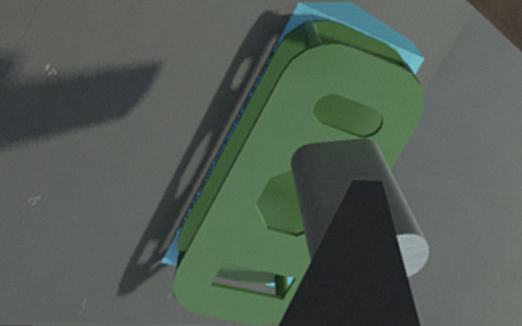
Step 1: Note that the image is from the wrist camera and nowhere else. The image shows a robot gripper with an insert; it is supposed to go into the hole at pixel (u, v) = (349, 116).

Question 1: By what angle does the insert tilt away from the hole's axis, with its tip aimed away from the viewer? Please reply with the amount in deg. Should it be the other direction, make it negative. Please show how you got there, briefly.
Tip at (336, 158)
10 mm back along its center line: (343, 179)
If it were straight, that would be at (343, 182)
The difference has a component of 2.5 px toward the viewer
At about 3.47 px/mm, that's 2.5 / 3.47 = 0.7 mm
Its tail end leans asin(0.7 / 10) = 4° that way, so its tip points away from the viewer
=> 4
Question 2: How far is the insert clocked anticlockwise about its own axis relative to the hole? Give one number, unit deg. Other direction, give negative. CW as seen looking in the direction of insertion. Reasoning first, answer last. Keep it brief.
Across its tip, its midline runs from (291, 163) to (379, 154)
Matched to the hole, that would run from (295, 144) to (374, 172)
So it's rolled about 27° anticlockwise
=> 27
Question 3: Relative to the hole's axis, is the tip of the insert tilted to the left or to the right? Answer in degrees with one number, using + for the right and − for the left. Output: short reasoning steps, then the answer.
Tip at (336, 158)
10 mm back along its center line: (343, 179)
If it were straight, that would be at (343, 182)
The difference has a component of 1.4 px to the right
At about 4.37 px/mm, that's 1.4 / 4.37 = 0.3 mm
Its tail end leans asin(0.3 / 10) = 2° that way, so its tip points to the left
=> -2
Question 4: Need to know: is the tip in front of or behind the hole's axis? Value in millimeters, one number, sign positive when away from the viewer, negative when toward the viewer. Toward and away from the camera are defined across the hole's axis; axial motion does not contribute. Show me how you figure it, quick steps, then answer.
Tip at (336, 158), hole at (349, 116)
Gap along the axis ≈ 33.9 mm
Pushed straight in, it lands at (318, 96)
Its miss has a component of 28.6 px toward the viewer
Scale that way ≈ 2.87 px/mm
Offset = 28.6 / 2.87 = 10.0 mm
=> -10.0
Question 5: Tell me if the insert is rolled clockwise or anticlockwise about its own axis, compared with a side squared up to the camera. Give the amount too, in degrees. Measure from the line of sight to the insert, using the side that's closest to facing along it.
17° clockwise
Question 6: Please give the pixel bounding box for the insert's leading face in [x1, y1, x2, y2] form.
[291, 138, 379, 179]
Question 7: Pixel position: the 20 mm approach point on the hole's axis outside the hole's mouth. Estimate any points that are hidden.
(361, 151)
